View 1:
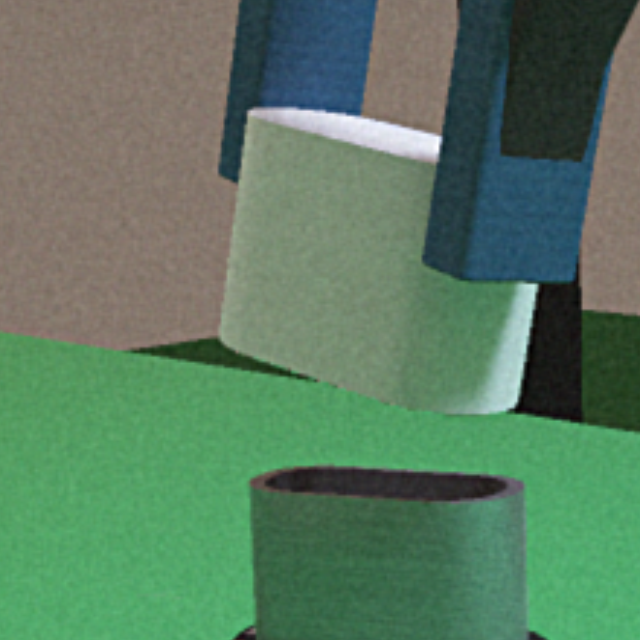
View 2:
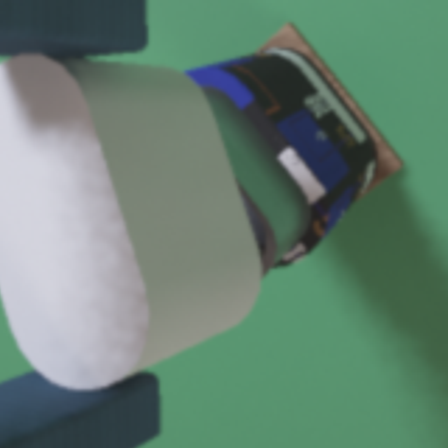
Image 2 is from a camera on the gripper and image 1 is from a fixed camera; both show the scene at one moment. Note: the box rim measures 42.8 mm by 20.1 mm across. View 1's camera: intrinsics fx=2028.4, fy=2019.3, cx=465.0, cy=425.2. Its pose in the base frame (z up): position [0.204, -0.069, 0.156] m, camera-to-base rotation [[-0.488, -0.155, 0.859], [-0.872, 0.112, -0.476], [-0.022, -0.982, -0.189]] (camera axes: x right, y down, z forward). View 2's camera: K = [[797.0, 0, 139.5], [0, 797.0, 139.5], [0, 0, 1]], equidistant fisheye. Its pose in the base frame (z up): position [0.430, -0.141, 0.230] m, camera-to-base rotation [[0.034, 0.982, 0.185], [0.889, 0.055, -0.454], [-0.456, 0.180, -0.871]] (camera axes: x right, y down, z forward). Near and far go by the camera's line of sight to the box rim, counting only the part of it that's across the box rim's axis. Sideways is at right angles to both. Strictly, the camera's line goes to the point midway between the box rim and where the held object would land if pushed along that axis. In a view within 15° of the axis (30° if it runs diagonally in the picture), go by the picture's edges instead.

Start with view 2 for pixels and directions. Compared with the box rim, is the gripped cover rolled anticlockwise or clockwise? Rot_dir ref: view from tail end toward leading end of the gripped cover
Clockwise

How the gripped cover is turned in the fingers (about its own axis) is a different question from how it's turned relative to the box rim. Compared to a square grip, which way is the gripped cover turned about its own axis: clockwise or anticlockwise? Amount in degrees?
19.0° anticlockwise

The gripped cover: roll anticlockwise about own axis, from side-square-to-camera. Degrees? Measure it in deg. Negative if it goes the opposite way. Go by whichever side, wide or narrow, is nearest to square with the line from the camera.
+9.8

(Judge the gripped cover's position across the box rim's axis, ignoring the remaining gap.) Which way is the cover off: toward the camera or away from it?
Toward the camera, 6 mm.

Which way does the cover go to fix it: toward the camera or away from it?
Away from the camera, 6 mm.

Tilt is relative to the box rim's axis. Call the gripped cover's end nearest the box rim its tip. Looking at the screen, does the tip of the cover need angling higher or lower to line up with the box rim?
Higher

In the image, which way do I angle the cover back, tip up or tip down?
Tip up
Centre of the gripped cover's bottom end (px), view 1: [365, 369]
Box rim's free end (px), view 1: [385, 483]
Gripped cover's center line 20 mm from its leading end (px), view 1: [385, 235]
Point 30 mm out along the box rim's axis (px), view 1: [379, 285]
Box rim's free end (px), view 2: [191, 196]
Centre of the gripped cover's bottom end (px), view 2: [174, 201]
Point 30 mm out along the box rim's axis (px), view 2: [118, 240]
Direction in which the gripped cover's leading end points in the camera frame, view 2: [0.56, -0.03, 0.83]
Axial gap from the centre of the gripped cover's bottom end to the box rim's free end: 18 mm
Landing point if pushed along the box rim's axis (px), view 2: [214, 177]
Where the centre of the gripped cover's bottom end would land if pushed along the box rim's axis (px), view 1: [369, 492]

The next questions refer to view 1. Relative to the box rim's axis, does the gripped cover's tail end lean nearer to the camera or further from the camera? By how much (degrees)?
4.5° nearer

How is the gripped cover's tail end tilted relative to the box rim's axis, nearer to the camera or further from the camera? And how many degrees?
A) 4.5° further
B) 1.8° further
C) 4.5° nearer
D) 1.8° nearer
C
